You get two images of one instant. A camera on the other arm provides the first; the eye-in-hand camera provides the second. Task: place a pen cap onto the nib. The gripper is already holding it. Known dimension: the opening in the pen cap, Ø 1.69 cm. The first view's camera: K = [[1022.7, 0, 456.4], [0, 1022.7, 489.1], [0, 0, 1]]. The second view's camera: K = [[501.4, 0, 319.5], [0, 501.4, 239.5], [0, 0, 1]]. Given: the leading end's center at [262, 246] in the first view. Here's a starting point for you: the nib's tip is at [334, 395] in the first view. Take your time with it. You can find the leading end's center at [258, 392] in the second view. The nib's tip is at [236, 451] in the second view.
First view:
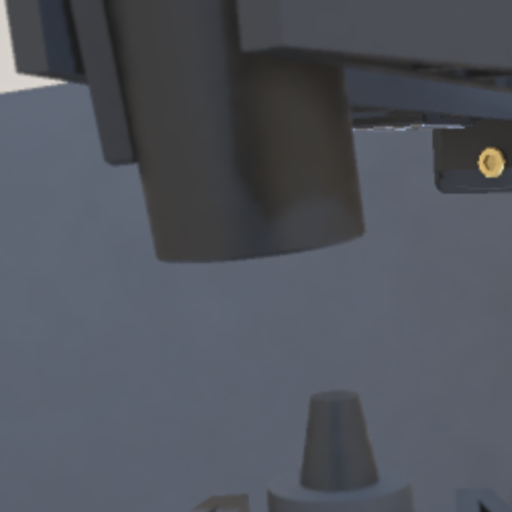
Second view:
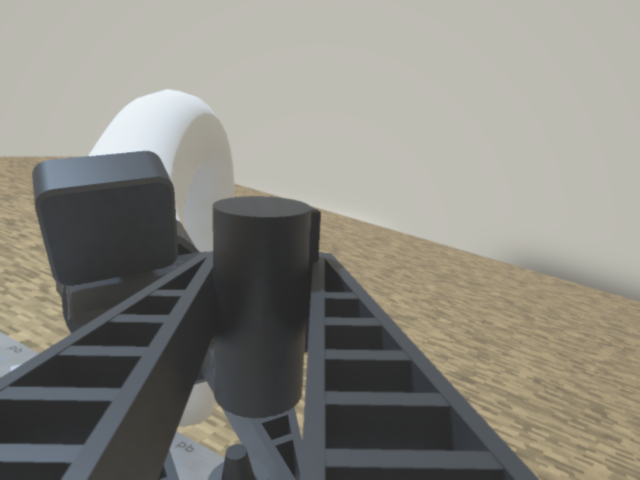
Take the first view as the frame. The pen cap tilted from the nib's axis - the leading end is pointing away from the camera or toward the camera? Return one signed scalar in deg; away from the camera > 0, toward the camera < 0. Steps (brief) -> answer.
If it were straight, the pen cap would be seen about 87° from end-on
It's seen about 84° from end-on
Its tail end leans 87 - 84 = 3° toward the camera, so its leading end points away from the camera
Answer: +3
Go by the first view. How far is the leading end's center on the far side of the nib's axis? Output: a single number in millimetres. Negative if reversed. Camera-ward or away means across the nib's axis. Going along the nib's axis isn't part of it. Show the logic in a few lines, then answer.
The first view: leading end at [262, 246], nib at [334, 395]
The second view: leading end at [258, 392], nib at [236, 451]
Let g be the gap along the axis, d the offset away from the first view's camera, and s the offset to the right in the first view
s ≈ -5.6 mm
In the first view it looks 13.7 mm out along the axis: 0.98 g + 0.19 d + 0.01 s = 13.7
In the second view it looks 11.1 mm out along the axis: 0.73 g - 0.62 d - 0.29 s = 11.1
Solving: g = 13.8 mm, d = 1.0 mm
Answer: +1.0
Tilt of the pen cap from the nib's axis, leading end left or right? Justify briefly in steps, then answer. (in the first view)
Leading end at [262, 246]
10 mm back along its center line: [243, 129]
If it were straight, that would be at [253, 129]
The difference has a component of 9.9 px left
At about 11.65 px/mm, that's 9.9 / 11.65 = 0.8 mm
Its tail end leans asin(0.8 / 10) = 5° that way, so its leading end points right
Answer: Right
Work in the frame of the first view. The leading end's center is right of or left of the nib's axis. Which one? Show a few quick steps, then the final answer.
Leading end at [262, 246], nib at [334, 395]
Gap along the axis ≈ 13.8 mm
Pushed straight on, it lands at [274, 397]
Its miss has a component of 60.4 px left
Scale that way ≈ 10.72 px/mm
Offset = 60.4 / 10.72 = 5.6 mm
Answer: Left
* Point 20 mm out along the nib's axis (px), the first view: [321, 173]
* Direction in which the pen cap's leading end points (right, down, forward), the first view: [0.10, 0.93, 0.34]
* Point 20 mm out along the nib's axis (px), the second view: [231, 375]
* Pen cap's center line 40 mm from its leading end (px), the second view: [262, 210]
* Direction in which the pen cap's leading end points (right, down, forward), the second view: [-0.05, 0.96, 0.27]
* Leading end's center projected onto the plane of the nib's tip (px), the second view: [260, 443]
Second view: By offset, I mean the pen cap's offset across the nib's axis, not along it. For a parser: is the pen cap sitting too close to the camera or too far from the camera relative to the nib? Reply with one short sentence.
It is too far from the camera.
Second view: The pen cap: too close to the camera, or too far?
Too far
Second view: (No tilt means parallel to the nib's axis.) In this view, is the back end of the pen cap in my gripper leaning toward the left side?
No
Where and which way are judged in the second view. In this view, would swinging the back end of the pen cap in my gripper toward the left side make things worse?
No
